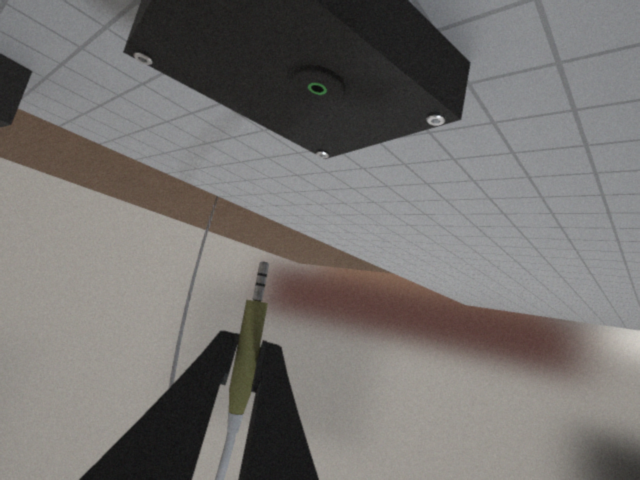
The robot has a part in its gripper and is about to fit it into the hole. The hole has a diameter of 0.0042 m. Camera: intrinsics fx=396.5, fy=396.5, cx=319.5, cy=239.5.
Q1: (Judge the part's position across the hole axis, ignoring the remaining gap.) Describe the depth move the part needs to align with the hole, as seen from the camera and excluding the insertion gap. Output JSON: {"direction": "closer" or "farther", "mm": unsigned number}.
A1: {"direction": "closer", "mm": 30}
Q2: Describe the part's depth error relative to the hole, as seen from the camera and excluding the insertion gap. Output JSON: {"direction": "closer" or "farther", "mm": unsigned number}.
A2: {"direction": "farther", "mm": 30}
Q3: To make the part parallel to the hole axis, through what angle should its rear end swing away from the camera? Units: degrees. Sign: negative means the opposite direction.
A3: -0.1
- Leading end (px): (264, 262)
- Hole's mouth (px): (317, 88)
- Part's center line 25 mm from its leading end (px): (251, 333)
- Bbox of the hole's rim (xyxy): [310, 84, 324, 92]
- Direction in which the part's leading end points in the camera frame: [0.16, -0.97, 0.18]
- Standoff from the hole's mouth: 53 mm
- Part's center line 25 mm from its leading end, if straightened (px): (247, 332)
